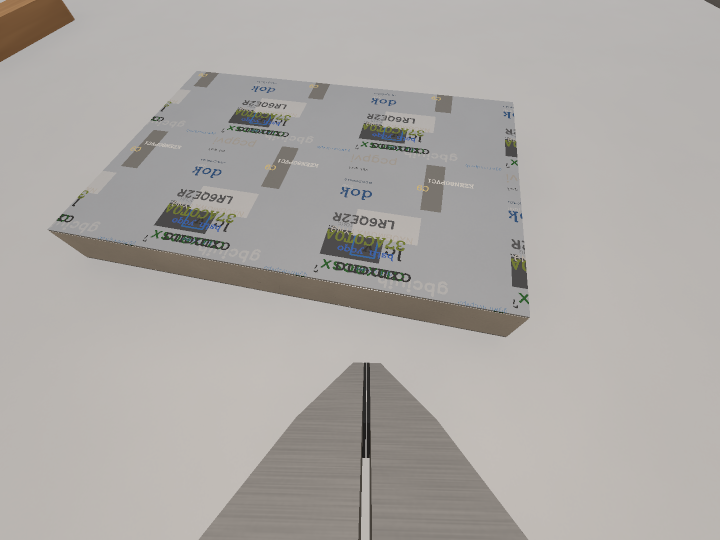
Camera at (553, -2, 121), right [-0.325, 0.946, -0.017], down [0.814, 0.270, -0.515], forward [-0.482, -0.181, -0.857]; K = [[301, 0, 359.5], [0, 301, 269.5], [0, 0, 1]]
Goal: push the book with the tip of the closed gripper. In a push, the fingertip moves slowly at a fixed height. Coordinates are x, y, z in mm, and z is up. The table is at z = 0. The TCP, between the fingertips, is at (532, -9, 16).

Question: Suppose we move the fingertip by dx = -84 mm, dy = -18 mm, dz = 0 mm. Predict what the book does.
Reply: It slides, and turns counterclockwise by about 20° (seen from above).
